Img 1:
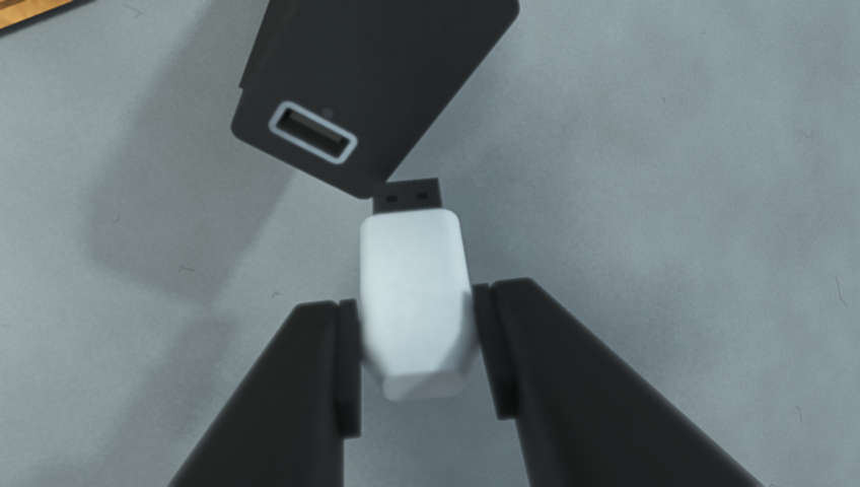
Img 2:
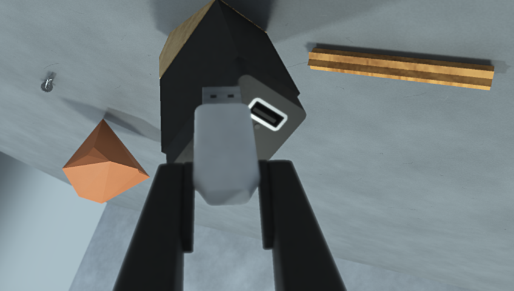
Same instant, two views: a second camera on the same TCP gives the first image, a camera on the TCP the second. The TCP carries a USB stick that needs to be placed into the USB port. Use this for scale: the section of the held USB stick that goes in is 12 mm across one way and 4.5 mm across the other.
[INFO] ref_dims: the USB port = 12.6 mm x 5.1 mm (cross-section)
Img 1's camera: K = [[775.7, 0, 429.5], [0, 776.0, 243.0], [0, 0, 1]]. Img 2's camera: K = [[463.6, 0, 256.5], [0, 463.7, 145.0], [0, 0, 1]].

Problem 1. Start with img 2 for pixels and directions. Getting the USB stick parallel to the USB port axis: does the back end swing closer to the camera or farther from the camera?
Closer

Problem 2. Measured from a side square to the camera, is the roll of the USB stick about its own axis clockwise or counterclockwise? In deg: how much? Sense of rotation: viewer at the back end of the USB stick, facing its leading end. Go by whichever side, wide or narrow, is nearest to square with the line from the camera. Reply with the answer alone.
Clockwise, 2°

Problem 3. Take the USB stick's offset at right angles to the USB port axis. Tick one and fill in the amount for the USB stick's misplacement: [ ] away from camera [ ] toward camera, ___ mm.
Toward camera, 15.1 mm

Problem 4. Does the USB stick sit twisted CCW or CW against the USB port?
It sits twisted 37° CCW.

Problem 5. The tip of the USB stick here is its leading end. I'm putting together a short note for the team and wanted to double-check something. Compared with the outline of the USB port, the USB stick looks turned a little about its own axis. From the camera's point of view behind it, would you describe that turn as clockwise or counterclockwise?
Counterclockwise

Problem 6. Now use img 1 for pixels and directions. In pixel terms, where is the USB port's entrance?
(313, 133)

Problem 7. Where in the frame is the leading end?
(406, 190)

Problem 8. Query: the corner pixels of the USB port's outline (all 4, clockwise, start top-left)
(287, 106), (351, 140), (337, 159), (274, 126)

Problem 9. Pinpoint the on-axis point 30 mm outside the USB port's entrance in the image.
(288, 252)

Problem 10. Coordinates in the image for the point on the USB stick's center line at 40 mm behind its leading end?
(419, 349)

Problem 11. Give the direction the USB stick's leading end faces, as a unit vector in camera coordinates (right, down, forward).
[-0.07, -0.61, 0.79]

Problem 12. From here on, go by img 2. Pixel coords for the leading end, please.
(221, 92)

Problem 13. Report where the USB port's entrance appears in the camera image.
(266, 114)

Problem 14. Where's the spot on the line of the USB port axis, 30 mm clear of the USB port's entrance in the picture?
(286, 166)

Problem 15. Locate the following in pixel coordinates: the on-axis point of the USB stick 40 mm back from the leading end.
(226, 178)

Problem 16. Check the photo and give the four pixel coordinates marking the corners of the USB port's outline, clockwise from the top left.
(256, 100), (284, 117), (275, 128), (247, 111)

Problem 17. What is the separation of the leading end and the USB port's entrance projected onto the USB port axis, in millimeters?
2.9 mm

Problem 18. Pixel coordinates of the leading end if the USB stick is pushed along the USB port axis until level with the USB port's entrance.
(220, 88)

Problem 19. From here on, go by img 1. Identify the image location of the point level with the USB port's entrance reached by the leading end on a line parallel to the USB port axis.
(407, 180)

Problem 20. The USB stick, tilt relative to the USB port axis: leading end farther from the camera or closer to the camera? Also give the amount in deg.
Farther, 6°

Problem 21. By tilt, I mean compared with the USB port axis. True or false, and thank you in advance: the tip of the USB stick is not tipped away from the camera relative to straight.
False

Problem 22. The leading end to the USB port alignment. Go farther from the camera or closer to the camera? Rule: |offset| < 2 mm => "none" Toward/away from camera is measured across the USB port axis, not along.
Closer
